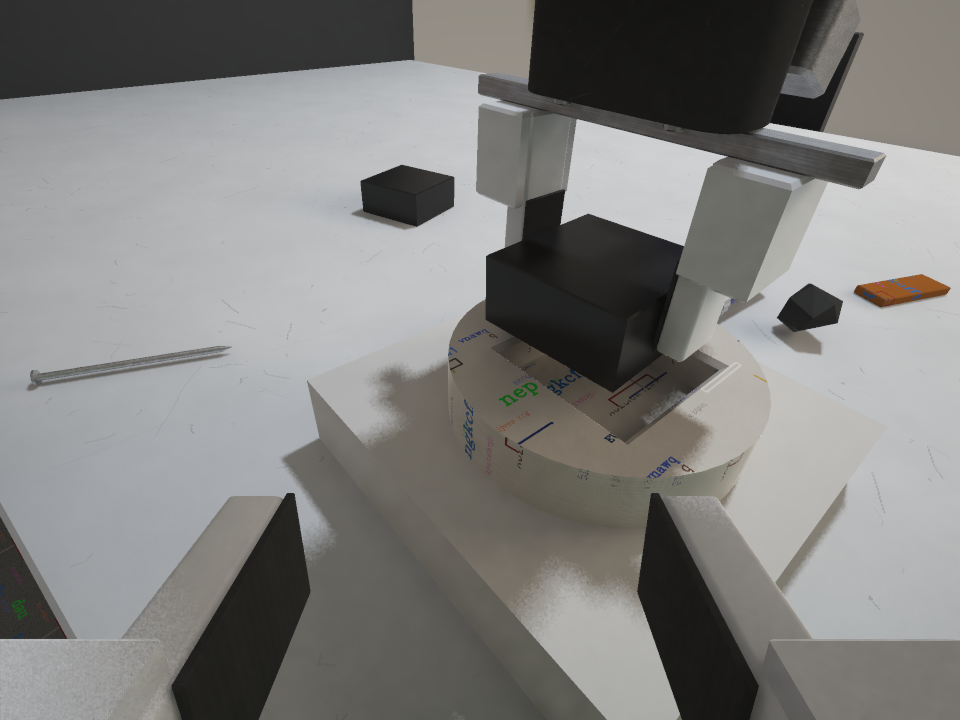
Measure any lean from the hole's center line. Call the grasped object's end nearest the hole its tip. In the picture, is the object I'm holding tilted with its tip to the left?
No

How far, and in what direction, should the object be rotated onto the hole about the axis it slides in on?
3 degrees clockwise

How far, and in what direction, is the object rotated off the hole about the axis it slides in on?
3 degrees counterclockwise

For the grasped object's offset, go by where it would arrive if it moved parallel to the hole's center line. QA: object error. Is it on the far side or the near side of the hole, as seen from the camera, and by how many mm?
Far side, 6.4 mm

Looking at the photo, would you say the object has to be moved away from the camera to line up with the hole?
No

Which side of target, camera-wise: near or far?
Far.

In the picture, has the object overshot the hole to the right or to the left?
It has overshot to the left.
